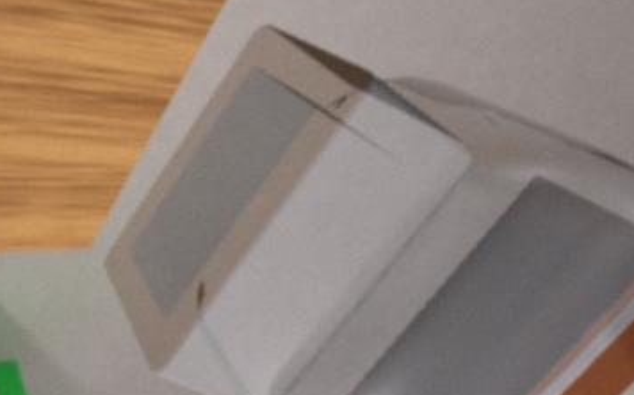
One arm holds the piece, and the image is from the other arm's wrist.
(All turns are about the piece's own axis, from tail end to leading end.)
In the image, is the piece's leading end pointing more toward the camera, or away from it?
toward
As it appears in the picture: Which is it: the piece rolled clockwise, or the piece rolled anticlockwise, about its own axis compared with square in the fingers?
anticlockwise
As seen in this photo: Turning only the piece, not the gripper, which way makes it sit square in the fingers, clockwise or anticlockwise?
clockwise
